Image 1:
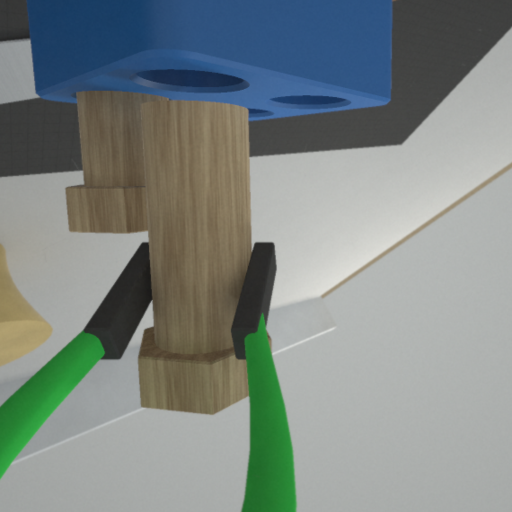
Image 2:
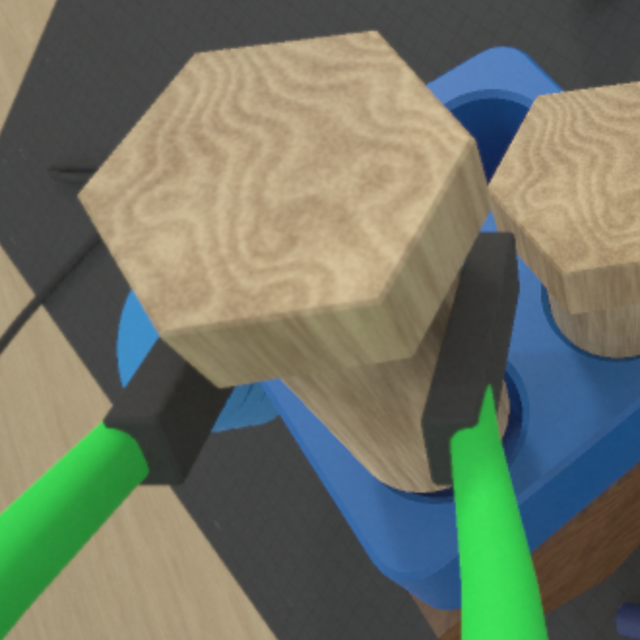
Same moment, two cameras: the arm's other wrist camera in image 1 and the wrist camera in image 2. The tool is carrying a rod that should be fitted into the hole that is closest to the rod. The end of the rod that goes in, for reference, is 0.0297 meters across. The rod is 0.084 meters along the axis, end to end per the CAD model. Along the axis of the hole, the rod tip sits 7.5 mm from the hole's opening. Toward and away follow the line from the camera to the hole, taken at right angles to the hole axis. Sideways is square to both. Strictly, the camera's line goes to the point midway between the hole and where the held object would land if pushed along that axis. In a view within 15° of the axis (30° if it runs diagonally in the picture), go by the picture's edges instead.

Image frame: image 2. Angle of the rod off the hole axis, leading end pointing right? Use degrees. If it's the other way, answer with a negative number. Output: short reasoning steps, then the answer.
Leading end at [430, 412]
50 mm back along its center line: [360, 298]
If it were straight, that would be at [359, 298]
The difference has a component of 1.1 px right
At about 7.41 px/mm, that's 1.1 / 7.41 = 0.1 mm
Its rear end leans asin(0.1 / 50) = 0° that way
Final answer: 0
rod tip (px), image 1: [196, 108]
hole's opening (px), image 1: [192, 82]
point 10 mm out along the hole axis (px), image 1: [193, 117]
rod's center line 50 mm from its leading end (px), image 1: [203, 275]
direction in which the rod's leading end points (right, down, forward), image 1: [0.00, -0.99, -0.13]
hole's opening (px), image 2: [445, 417]
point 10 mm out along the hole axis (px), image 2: [435, 400]
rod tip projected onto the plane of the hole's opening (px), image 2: [438, 424]
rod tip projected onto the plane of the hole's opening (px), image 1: [195, 81]
